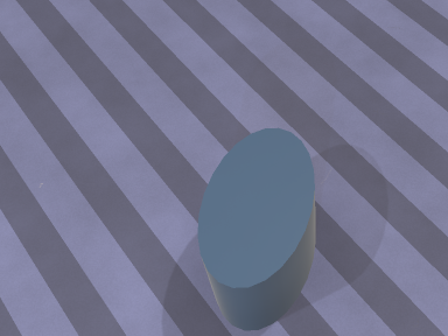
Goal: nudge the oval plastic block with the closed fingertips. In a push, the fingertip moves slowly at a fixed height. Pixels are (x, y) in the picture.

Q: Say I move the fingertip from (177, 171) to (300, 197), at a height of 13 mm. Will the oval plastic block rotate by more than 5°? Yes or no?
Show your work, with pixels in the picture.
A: In the picture, it goes mostly right.
The center of mass is at (261, 228). Projected to the push's height, it's at (263, 236).
The push's line passes above the center of mass.
Pushing right, above the center of mass, turns it clockwise.
Answer: Yes
